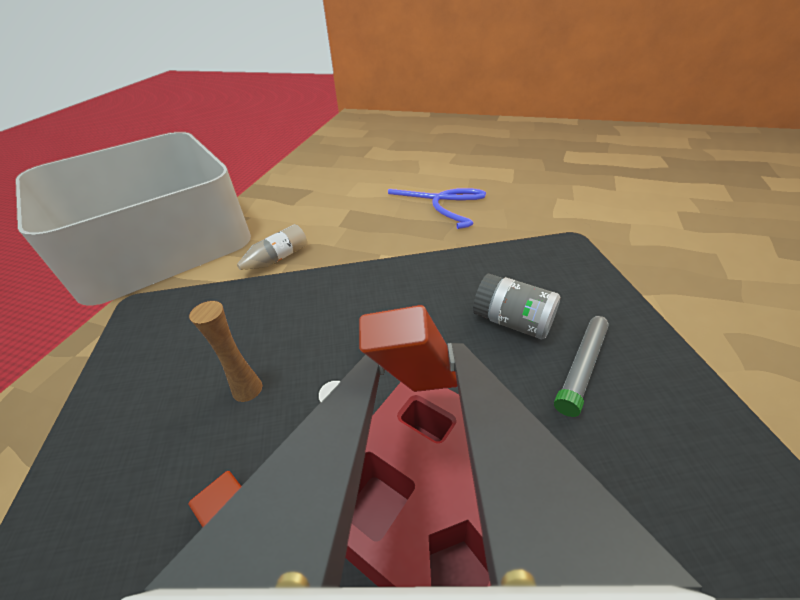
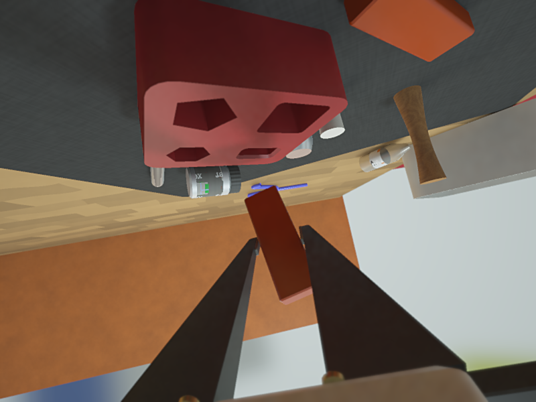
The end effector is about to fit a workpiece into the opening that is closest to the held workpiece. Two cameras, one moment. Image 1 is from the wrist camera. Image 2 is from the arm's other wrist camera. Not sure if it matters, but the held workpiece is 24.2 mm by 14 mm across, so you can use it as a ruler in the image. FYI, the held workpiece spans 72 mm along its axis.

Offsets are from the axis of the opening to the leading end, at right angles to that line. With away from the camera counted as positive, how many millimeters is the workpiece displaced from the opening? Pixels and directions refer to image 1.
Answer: 6.4 mm

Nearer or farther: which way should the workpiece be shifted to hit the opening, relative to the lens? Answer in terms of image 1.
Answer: Nearer

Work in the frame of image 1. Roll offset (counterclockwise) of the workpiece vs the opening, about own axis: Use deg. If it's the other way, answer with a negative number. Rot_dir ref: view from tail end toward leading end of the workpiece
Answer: 35

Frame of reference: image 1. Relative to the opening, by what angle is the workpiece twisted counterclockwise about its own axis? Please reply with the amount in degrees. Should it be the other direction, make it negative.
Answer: 35

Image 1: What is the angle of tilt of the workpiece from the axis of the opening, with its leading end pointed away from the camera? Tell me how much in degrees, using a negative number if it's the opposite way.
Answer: 24

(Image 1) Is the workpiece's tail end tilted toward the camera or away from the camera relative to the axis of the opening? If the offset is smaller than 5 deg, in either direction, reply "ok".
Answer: Toward

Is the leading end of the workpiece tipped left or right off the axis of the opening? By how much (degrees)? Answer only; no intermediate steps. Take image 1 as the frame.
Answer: Right, 12 deg

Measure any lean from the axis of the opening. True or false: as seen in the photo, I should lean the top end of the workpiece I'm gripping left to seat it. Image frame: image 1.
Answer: False
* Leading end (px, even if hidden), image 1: (434, 376)
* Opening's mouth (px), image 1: (426, 418)
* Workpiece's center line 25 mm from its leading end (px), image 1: (422, 363)
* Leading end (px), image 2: (261, 196)
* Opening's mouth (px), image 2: (258, 153)
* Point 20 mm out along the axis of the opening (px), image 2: (263, 181)
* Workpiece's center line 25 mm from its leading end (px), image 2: (273, 225)
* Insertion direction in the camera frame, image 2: [-0.18, -0.97, 0.16]
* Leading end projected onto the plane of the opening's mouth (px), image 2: (254, 157)
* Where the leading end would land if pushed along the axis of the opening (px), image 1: (433, 407)

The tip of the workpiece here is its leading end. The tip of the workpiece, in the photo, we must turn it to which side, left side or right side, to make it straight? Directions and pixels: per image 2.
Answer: right

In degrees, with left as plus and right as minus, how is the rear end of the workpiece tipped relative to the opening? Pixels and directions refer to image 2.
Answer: -10°
